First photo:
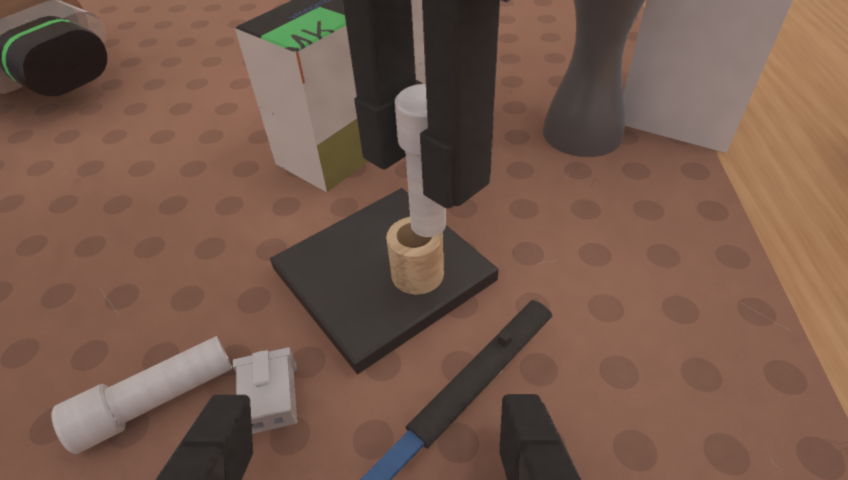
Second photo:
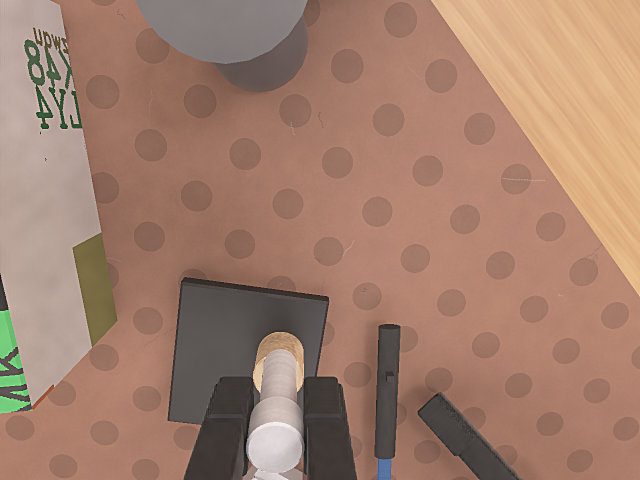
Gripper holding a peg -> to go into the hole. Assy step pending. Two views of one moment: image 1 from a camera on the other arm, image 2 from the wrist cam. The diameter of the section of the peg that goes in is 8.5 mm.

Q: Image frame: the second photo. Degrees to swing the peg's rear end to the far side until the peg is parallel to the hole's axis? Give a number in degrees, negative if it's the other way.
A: 0
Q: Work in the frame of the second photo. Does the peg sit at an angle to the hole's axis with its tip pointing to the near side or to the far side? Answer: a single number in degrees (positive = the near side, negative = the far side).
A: 0
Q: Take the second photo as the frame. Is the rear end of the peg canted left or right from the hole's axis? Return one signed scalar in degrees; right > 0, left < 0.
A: 1
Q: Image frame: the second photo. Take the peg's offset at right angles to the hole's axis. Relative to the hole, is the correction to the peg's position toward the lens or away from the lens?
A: Away from the lens
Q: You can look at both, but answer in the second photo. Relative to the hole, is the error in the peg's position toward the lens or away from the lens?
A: Toward the lens
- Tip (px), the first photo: (428, 224)
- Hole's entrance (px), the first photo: (414, 234)
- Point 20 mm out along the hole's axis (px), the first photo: (409, 169)
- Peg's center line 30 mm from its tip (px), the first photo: (424, 119)
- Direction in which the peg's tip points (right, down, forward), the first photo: [0.03, 0.69, 0.73]
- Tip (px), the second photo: (280, 364)
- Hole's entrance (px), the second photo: (278, 377)
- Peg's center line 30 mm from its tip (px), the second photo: (276, 433)
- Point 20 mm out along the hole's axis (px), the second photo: (274, 421)
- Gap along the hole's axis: 0.7 mm
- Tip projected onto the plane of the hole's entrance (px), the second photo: (280, 362)
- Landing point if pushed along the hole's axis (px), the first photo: (428, 226)
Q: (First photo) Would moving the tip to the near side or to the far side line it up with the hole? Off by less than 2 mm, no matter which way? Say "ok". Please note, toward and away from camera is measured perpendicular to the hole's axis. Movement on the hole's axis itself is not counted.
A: Near side
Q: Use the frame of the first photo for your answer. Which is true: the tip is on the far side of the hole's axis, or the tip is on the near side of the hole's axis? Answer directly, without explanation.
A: Far side
